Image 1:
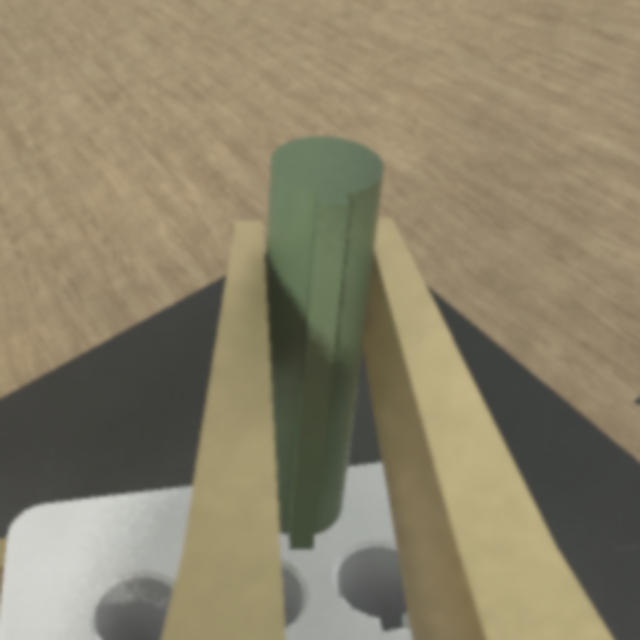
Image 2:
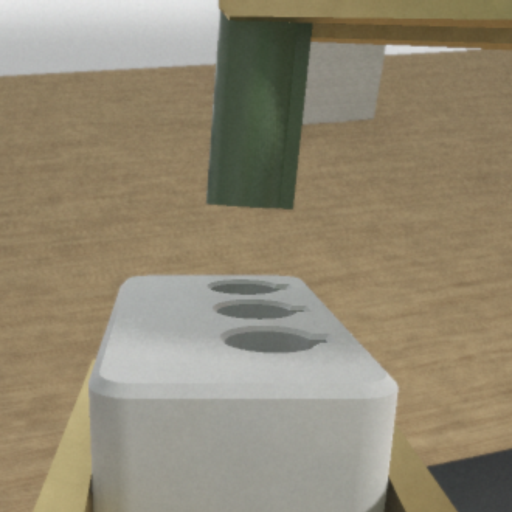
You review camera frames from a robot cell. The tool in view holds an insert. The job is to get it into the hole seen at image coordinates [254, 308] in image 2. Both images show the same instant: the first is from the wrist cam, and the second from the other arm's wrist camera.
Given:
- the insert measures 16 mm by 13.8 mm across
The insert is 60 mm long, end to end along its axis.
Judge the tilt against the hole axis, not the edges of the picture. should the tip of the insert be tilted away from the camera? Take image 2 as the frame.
yes
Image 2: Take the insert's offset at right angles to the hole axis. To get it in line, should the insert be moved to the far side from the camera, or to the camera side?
To the camera side, 7 mm.
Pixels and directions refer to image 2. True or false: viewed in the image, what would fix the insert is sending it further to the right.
True
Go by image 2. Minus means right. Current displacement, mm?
3 mm
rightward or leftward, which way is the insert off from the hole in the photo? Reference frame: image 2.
leftward
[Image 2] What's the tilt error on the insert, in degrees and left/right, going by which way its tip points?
3° left
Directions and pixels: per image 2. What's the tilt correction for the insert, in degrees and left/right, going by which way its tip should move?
3° right
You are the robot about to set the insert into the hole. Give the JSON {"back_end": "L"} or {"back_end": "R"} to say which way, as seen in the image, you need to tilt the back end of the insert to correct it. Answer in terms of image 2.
{"back_end": "L"}
